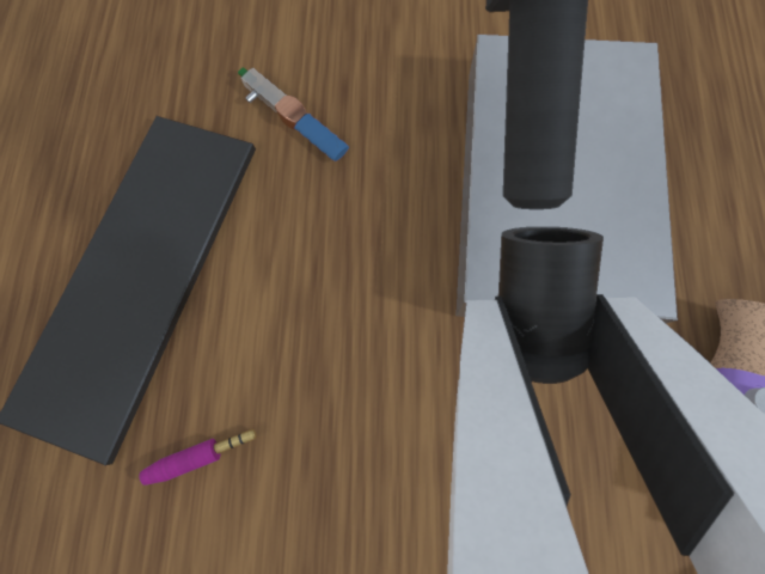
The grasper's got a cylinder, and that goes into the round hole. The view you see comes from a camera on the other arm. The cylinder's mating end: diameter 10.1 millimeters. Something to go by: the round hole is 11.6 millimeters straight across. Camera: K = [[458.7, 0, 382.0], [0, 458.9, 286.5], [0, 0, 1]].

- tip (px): [536, 206]
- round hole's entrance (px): [550, 234]
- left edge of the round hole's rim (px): [514, 233]
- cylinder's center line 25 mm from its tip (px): [546, 24]
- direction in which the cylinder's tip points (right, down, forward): [0.04, 0.95, 0.31]
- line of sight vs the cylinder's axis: 82 degrees
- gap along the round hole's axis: 5 mm
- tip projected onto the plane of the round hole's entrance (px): [533, 238]

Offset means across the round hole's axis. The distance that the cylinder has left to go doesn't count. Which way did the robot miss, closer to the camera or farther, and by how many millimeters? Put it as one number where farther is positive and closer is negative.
-4 mm

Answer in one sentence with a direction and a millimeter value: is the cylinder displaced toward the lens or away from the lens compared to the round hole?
It is displaced 4 mm toward the lens.
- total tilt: 1 degree
